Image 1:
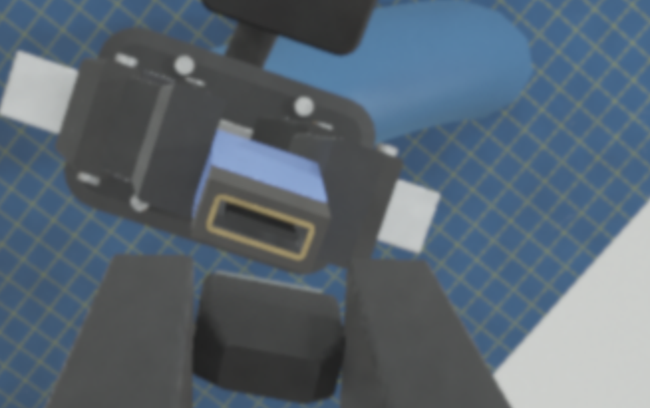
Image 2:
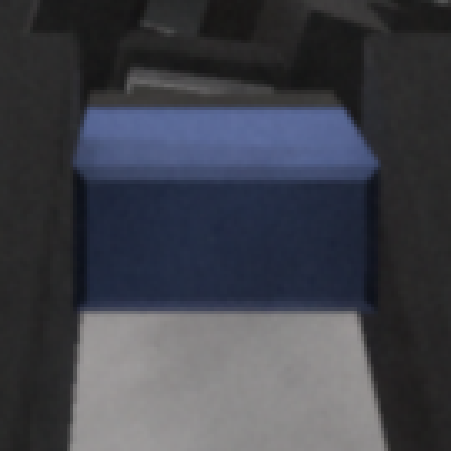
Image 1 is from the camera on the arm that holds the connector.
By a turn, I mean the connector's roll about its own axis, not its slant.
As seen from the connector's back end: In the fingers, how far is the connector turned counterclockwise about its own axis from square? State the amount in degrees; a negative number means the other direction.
-10
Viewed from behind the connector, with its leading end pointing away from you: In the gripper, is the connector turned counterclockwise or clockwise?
Clockwise
